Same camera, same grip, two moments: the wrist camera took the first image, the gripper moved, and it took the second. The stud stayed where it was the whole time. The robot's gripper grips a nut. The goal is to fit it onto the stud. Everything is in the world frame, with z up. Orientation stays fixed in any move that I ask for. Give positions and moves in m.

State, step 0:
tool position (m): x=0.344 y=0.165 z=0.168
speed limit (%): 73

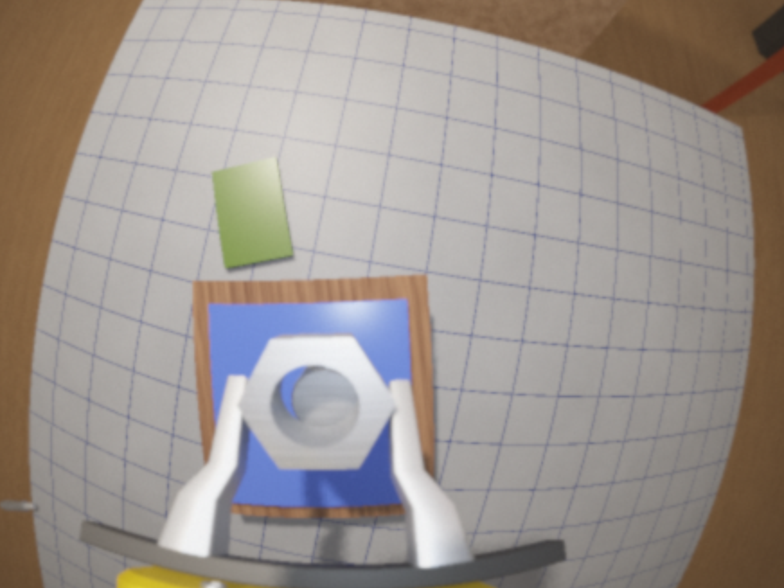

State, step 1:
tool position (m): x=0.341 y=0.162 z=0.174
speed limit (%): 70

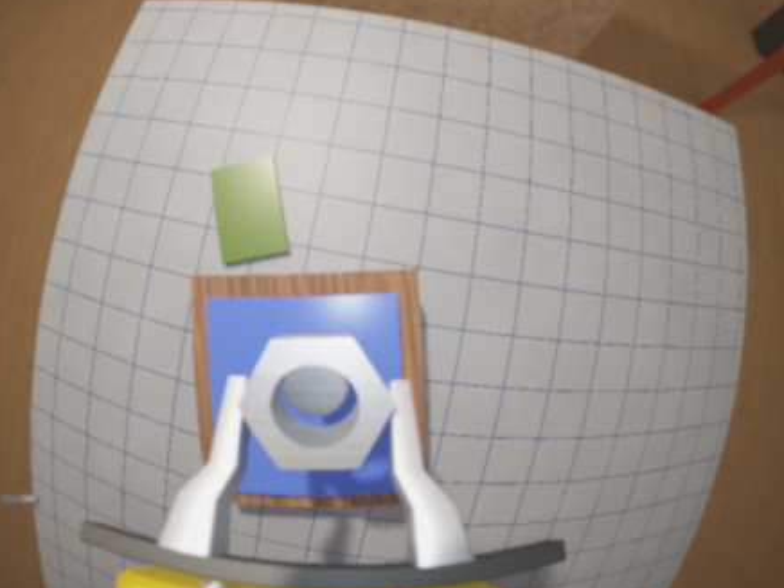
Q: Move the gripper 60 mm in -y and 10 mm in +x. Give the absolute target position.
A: x=0.351 y=0.102 z=0.174
